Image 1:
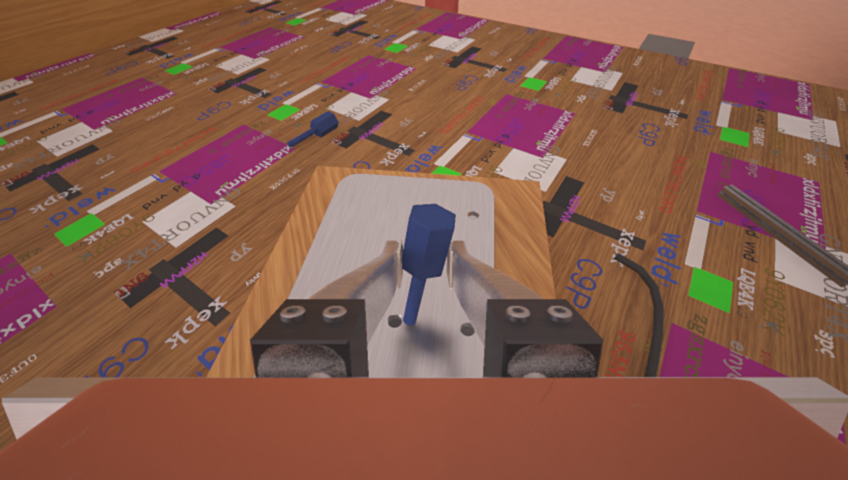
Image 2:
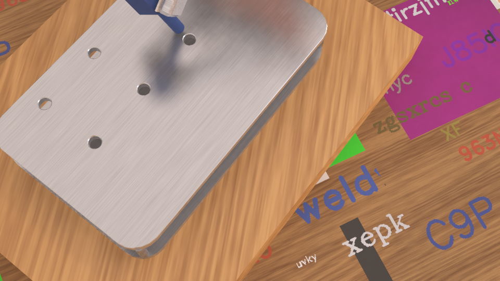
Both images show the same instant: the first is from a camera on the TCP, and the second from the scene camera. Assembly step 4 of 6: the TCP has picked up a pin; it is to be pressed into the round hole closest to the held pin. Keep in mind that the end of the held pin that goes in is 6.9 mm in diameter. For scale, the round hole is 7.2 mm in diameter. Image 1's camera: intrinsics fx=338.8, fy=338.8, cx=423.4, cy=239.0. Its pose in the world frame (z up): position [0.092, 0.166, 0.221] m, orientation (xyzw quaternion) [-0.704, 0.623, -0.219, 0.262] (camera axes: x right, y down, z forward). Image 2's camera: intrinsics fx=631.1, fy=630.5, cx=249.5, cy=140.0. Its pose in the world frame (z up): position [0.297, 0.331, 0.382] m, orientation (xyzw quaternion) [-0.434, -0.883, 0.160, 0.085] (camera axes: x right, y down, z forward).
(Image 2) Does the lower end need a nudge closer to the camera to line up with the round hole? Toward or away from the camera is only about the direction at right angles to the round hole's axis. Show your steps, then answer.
Image 2: lower end at [179, 28], round hole at [189, 39]
Image 1: lower end at [409, 321], round hole at [394, 320]
Let g be the gap along the axis, d the offset away from image 2's camera, and s the offset to the right in image 2
s ≈ -4.8 mm
In image 2 it looks 6.7 mm out along the axis: 0.5 g + 0.86 d + 0.01 s = 6.7
In image 1 it looks -1.7 mm out along the axis: 0.46 g - 0.79 d - 0.42 s = -1.7
Solving: g = 2.7 mm, d = 6.3 mm
Final answer: Yes
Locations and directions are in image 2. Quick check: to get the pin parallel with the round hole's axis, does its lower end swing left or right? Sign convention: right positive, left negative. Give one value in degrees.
-17
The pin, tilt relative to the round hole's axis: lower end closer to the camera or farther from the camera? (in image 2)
Farther
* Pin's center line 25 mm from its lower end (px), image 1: [417, 285]
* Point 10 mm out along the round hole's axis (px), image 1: [393, 311]
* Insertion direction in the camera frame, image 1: [0.02, 0.64, 0.77]
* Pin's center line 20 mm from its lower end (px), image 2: [165, 13]
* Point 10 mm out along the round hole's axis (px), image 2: [188, 30]
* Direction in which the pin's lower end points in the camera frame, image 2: [0.27, 0.24, 0.93]
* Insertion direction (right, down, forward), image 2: [-0.01, 0.36, 0.93]
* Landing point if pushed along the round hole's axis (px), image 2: [179, 31]
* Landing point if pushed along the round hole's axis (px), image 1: [409, 323]
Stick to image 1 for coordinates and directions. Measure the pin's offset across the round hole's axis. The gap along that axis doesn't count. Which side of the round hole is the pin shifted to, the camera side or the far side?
The camera side, 3.0 mm.
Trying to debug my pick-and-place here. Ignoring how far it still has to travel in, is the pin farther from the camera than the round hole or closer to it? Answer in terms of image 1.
Closer
